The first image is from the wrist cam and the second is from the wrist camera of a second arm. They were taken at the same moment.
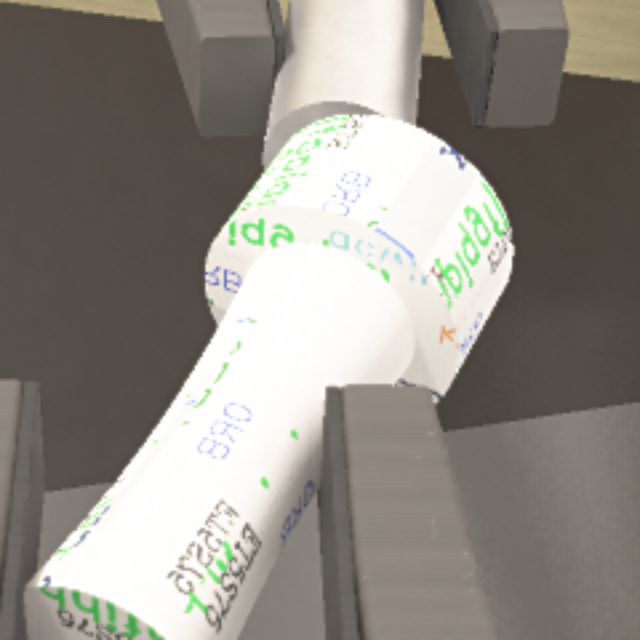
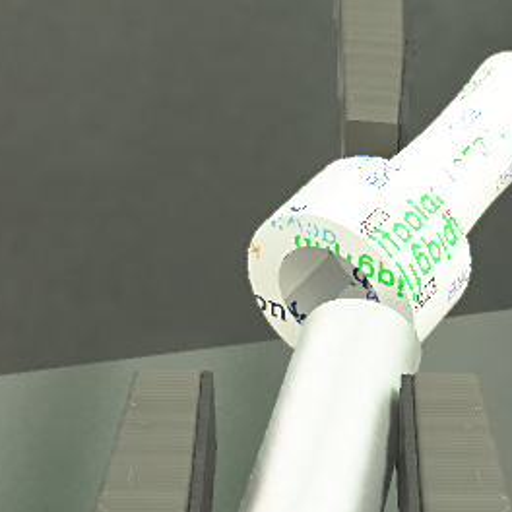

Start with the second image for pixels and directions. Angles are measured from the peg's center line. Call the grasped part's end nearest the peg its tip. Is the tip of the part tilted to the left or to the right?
The tip is tilted to the left.

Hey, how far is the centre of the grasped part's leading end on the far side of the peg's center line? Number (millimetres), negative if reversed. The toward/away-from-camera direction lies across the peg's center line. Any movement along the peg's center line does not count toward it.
+1.7

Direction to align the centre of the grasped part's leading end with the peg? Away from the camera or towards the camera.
Towards

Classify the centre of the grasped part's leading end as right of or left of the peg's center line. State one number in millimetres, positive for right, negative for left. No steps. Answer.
-6.1

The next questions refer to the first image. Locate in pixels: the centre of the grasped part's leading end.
[390, 223]

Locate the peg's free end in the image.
[337, 162]

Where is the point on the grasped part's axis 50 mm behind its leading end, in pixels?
[176, 552]

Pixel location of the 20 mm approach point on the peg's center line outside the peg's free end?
[323, 281]

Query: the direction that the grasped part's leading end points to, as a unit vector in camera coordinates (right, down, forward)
[0.40, -0.63, 0.67]

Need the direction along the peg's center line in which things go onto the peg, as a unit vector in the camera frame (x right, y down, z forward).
[0.08, -0.68, 0.73]

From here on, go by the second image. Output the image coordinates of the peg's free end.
[360, 345]

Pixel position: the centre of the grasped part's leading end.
[329, 298]

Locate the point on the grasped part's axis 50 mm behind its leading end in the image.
[486, 138]

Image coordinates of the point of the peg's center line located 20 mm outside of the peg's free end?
[387, 254]

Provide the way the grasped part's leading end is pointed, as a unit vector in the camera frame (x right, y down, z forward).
[-0.49, 0.56, -0.67]

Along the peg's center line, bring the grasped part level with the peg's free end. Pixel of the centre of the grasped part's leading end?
[315, 340]

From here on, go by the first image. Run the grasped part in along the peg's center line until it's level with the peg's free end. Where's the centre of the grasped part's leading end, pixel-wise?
[394, 172]

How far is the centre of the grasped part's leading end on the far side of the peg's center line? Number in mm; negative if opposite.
+0.5
